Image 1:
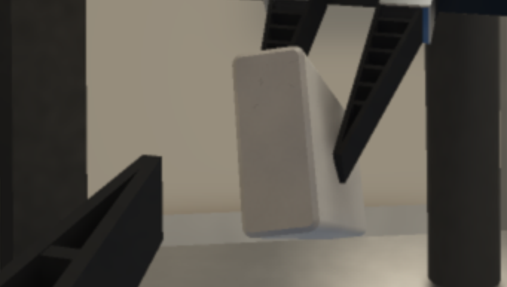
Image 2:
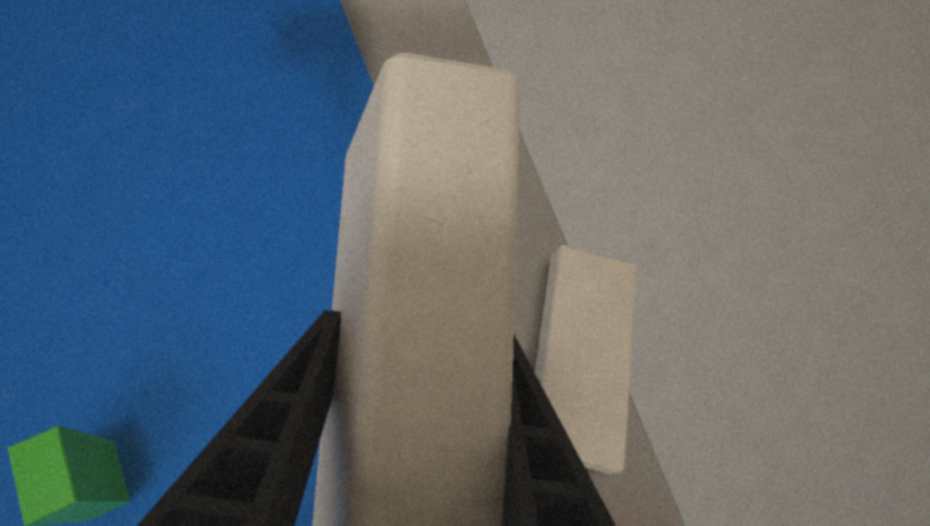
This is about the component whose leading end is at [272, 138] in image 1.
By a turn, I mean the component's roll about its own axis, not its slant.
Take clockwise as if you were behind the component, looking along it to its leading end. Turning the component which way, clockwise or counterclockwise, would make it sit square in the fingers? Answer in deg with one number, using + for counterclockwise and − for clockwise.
14

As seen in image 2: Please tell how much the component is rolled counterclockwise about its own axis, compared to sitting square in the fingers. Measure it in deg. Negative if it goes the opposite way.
-14
